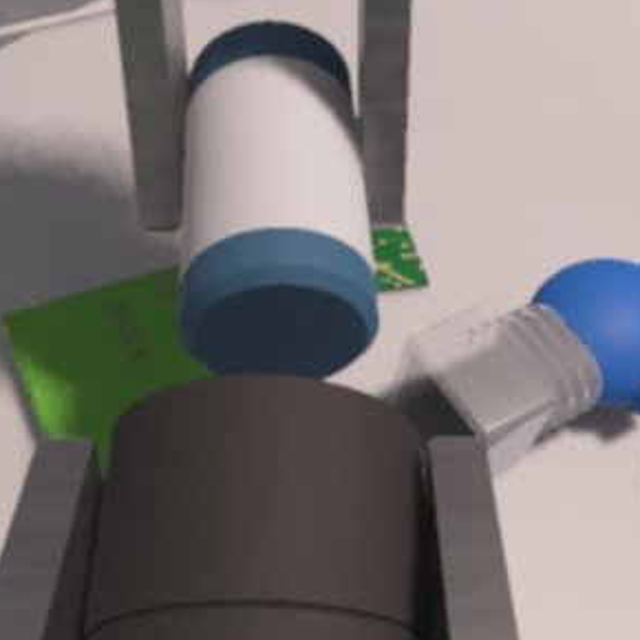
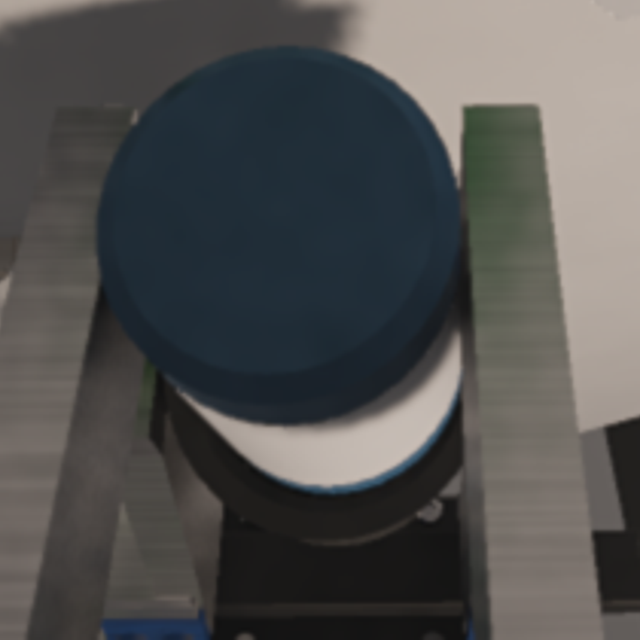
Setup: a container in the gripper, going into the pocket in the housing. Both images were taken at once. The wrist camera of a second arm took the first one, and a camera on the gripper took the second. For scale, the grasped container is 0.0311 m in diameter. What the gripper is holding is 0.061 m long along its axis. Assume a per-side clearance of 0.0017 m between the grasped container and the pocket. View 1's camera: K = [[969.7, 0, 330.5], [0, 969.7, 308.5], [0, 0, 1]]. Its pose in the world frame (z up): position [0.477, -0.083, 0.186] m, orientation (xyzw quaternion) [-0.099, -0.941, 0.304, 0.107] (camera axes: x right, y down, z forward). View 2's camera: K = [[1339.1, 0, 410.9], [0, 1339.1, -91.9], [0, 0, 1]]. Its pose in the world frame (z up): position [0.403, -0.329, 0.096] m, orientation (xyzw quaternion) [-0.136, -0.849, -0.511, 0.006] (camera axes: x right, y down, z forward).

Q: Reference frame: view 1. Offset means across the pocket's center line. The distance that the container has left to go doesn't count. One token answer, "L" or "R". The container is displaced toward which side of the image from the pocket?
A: R
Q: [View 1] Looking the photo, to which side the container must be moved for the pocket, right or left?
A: Left
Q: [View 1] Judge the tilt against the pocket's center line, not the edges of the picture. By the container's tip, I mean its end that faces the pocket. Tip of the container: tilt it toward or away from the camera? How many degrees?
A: Away, 4°
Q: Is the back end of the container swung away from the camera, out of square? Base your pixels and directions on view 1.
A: Yes
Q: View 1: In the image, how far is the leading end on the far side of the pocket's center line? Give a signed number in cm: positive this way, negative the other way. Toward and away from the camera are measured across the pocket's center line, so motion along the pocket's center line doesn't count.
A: -0.23
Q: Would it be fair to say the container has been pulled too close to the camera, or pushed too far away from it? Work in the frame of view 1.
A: pulled
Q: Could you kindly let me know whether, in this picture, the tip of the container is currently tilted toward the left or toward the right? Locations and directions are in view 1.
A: The tip is tilted toward the right.
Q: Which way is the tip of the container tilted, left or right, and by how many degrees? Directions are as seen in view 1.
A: Right, 3 degrees
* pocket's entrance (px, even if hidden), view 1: (267, 450)
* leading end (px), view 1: (280, 339)
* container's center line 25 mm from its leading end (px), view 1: (275, 220)
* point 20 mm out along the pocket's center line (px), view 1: (271, 334)
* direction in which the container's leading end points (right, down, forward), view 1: [0.06, 0.79, -0.61]
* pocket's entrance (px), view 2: (329, 359)
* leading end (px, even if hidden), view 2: (337, 358)
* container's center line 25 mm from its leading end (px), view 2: (317, 309)
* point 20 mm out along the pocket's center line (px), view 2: (325, 337)
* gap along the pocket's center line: 1.77 cm
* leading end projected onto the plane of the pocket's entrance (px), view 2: (340, 376)
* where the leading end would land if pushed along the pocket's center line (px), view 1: (276, 444)
